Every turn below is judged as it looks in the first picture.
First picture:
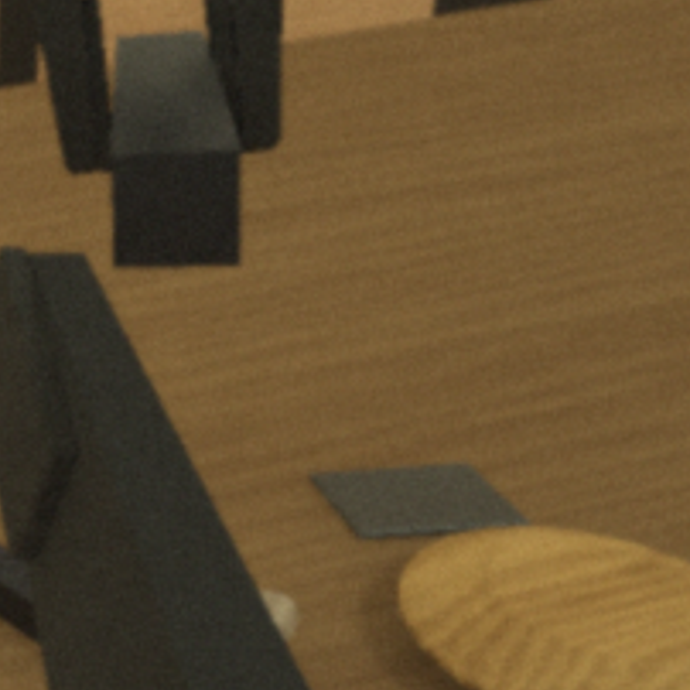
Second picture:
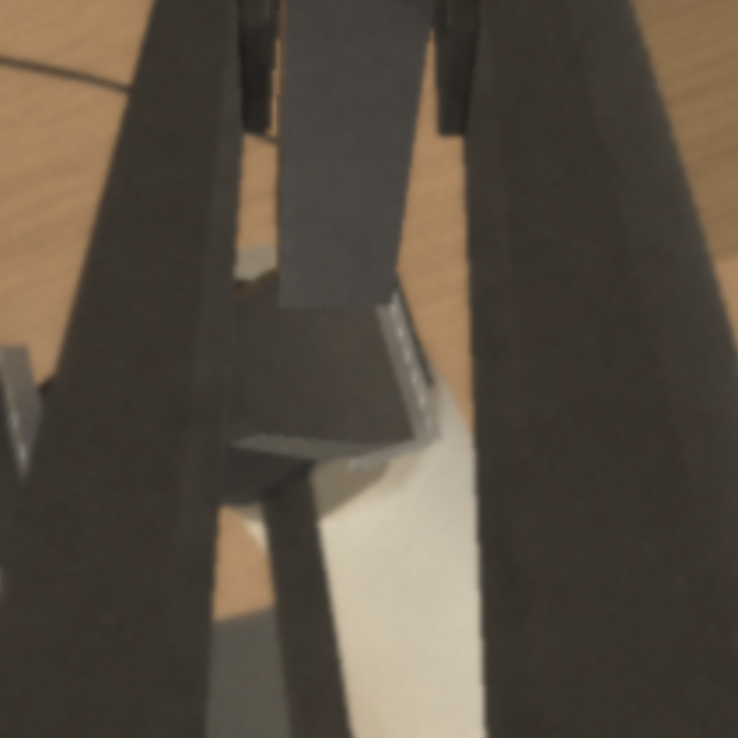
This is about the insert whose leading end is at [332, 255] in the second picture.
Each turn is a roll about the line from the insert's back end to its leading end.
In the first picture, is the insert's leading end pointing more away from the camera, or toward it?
Toward

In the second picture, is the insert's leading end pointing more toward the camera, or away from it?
Away

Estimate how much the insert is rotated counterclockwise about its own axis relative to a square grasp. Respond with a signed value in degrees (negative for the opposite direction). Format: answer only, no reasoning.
-4.6
